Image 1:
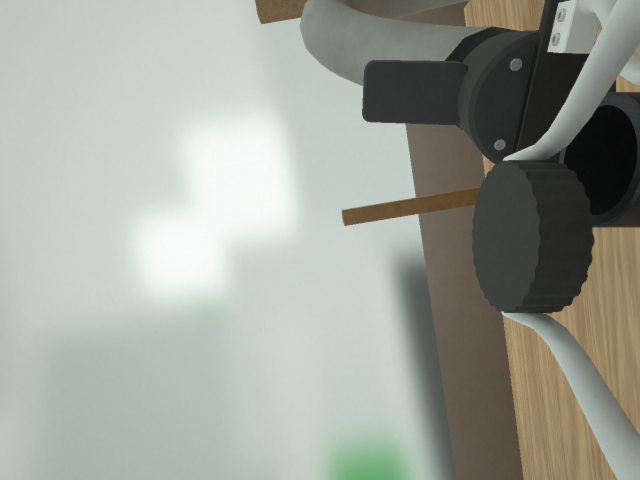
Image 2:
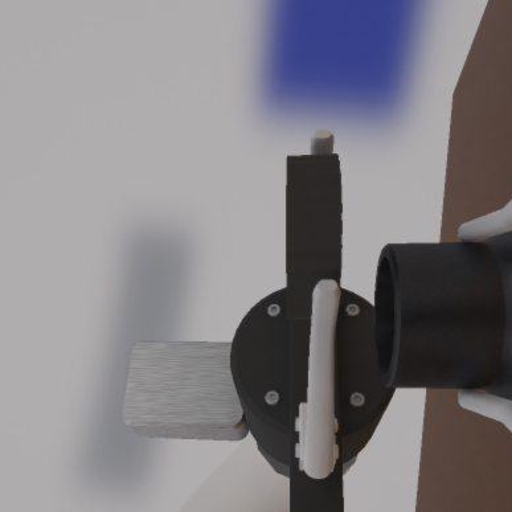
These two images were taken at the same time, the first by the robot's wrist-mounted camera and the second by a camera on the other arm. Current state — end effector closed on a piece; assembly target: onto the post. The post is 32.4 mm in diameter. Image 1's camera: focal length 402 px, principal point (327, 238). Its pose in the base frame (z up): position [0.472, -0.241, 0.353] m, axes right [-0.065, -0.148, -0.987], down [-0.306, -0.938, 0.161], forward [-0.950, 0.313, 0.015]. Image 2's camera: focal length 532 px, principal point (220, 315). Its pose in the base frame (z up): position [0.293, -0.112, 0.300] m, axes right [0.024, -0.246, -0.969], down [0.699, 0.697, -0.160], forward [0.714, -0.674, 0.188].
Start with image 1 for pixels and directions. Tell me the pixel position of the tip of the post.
(595, 161)
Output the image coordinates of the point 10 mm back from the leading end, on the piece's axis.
(504, 236)
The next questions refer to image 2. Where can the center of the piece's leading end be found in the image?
(335, 238)
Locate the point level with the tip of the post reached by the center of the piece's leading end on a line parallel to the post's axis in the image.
(380, 237)
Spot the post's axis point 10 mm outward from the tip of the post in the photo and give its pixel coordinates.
(338, 315)
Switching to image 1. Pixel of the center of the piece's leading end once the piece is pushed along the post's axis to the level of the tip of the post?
(583, 236)
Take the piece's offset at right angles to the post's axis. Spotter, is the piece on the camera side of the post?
No
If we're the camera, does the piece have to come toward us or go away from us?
toward us
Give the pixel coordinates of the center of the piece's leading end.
(543, 236)
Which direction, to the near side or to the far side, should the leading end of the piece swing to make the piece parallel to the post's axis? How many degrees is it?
0 degrees
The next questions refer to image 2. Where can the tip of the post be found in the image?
(383, 315)
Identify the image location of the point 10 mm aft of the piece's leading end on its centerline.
(293, 239)
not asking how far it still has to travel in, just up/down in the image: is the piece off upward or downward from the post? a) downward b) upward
b
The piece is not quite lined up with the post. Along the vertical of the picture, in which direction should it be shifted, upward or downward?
Downward
